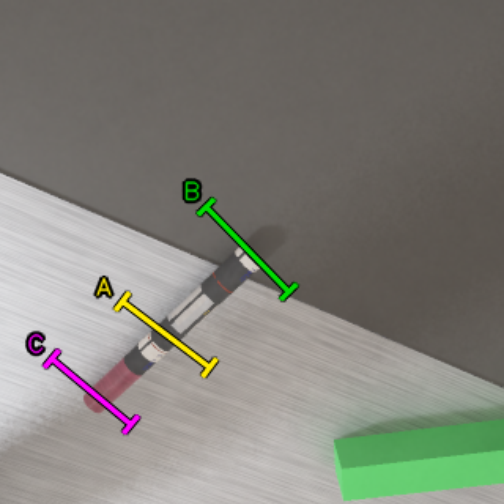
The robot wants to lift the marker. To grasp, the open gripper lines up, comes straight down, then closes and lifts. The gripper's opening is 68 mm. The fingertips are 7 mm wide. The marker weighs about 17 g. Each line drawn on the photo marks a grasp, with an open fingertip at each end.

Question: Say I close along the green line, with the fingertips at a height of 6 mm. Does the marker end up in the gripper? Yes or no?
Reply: Yes
